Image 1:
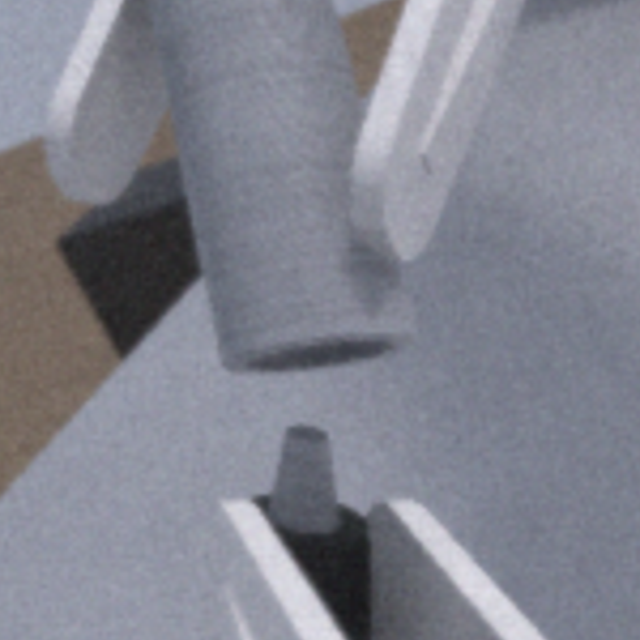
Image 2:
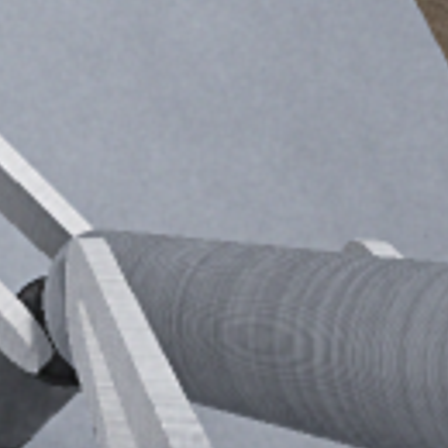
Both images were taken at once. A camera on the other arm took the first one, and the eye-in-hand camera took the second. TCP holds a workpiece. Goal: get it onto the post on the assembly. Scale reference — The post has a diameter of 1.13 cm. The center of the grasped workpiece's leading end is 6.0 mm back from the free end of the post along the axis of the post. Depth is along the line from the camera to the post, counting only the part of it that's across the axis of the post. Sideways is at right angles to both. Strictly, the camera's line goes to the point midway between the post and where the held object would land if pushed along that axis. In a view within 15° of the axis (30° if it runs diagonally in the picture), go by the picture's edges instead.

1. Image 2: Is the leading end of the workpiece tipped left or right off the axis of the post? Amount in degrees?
23 degrees left
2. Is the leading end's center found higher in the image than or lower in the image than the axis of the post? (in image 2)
lower
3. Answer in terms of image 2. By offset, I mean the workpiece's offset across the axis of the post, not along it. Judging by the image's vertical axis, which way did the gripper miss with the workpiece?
Down
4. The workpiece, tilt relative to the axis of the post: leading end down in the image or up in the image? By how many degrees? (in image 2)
18 degrees up
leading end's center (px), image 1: (319,356)
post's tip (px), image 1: (307,433)
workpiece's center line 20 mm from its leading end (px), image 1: (268,129)
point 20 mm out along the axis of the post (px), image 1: (315,196)
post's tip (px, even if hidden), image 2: (88,295)
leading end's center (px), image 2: (101,301)
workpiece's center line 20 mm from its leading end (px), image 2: (224,324)
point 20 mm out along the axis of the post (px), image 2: (125,249)
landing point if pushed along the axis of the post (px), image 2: (91,313)
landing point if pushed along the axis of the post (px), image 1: (316,425)
